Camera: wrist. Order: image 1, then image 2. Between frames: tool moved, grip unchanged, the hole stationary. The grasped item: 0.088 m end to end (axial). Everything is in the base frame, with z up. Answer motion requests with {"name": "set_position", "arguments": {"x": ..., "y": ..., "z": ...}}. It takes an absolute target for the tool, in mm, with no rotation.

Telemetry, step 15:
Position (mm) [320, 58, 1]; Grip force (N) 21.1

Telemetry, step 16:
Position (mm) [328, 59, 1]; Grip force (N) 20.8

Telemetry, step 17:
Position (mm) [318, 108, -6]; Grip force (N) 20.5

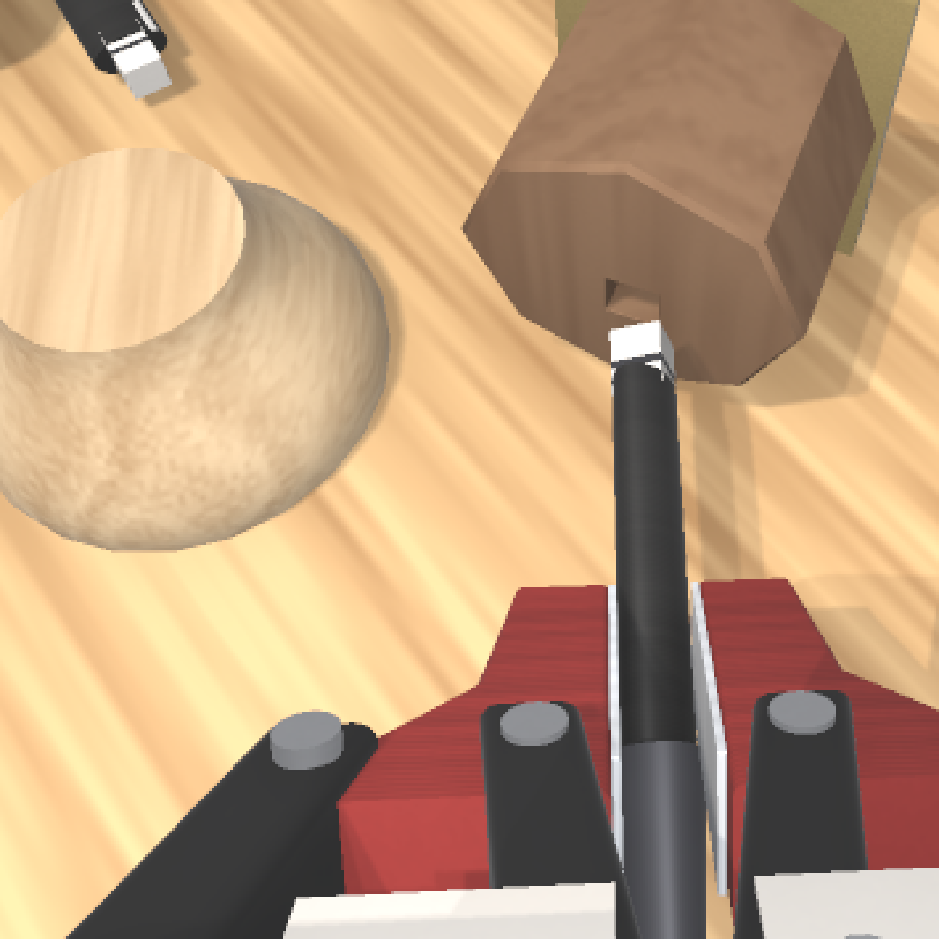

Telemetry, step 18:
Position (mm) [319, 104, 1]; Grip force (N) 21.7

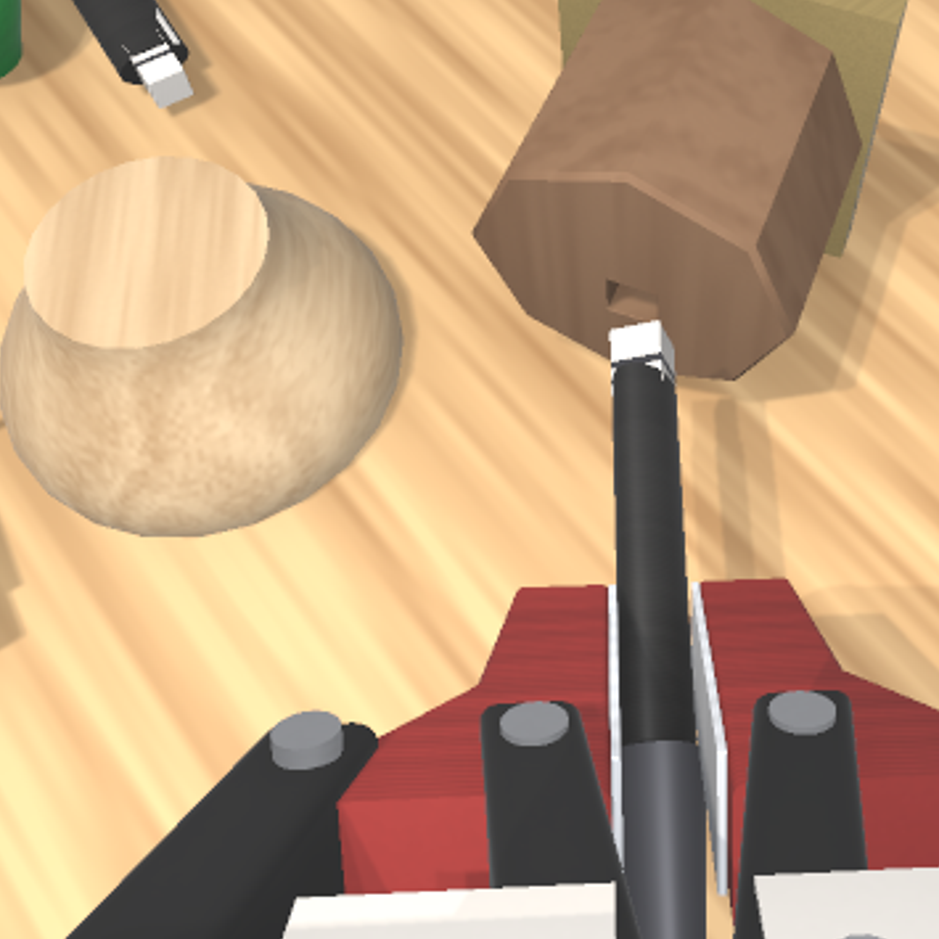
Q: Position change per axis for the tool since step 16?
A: [-9, 45, 0]
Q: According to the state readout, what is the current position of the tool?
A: [319, 104, 1]
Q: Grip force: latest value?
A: 21.7 N
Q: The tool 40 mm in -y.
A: {"name": "set_position", "arguments": {"x": 319, "y": 64, "z": 1}}
